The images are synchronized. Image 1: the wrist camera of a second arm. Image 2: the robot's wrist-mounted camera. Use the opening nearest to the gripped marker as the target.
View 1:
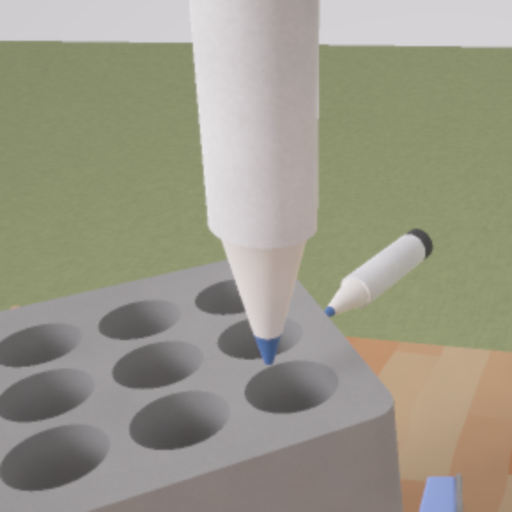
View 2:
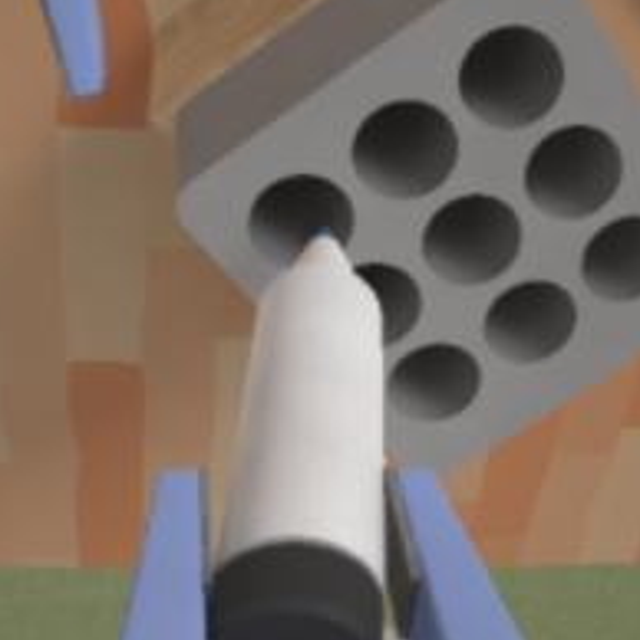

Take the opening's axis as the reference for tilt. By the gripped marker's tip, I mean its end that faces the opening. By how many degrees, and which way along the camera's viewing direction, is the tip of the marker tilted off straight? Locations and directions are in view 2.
3° away from the camera

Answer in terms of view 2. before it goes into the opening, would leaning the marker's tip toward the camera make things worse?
no

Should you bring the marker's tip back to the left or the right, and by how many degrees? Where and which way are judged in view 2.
The left, 8°

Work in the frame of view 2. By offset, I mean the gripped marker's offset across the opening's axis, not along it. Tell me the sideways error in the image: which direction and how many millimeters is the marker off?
Right, 3.7 mm

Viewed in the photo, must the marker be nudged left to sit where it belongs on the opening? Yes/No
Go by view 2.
Yes
